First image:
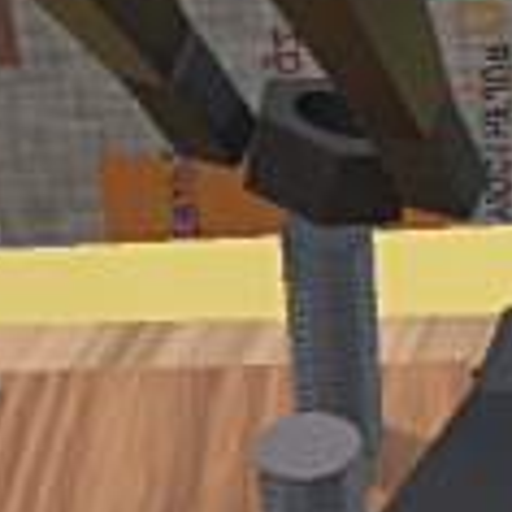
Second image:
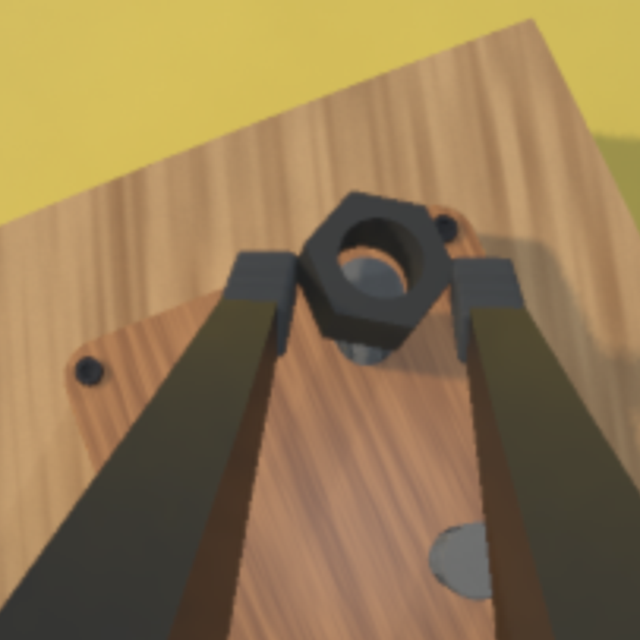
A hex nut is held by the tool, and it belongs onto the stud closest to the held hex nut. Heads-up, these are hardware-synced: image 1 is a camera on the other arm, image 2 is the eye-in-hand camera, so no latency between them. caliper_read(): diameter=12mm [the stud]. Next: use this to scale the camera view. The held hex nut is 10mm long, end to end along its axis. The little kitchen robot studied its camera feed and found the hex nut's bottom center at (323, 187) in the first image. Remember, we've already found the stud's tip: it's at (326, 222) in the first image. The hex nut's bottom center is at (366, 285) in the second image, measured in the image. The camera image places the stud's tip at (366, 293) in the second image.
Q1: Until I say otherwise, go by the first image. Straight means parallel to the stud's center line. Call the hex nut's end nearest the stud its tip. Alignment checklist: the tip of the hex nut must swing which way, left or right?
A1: right

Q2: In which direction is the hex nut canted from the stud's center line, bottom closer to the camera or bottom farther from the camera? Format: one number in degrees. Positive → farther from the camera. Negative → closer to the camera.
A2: -4

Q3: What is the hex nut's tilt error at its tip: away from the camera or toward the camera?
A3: The tip is off by 4° toward the camera.
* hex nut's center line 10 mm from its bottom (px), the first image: (342, 116)
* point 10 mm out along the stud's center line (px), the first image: (321, 154)
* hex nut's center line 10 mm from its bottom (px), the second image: (381, 257)
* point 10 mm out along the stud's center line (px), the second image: (366, 278)
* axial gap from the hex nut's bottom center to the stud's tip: 5 mm
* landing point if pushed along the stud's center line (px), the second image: (366, 293)
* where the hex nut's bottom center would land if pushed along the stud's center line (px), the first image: (325, 222)

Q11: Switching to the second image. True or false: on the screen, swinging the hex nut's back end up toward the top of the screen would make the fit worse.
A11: True

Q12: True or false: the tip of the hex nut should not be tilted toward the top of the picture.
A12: False
